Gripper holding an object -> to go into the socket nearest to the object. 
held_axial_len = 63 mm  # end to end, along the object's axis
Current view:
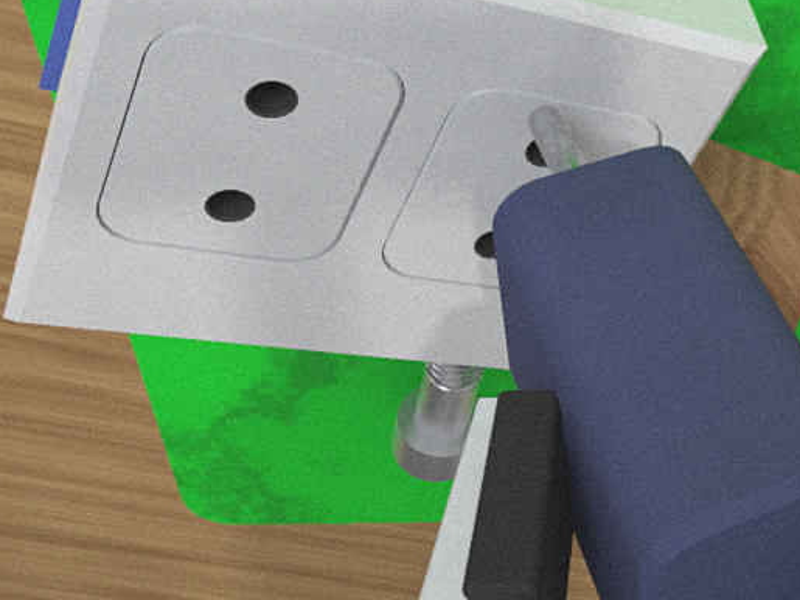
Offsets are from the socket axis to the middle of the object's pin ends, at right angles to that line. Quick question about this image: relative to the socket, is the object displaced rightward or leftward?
It's displaced rightward.
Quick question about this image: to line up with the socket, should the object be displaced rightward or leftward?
It should be displaced leftward.
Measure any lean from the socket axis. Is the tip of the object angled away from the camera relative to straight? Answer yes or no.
yes
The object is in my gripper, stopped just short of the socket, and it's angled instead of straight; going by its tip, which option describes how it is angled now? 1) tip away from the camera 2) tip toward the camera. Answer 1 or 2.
1
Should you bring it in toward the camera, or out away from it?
Out away from it
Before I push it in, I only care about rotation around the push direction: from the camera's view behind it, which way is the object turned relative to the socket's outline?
Counterclockwise
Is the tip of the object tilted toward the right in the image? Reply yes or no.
no
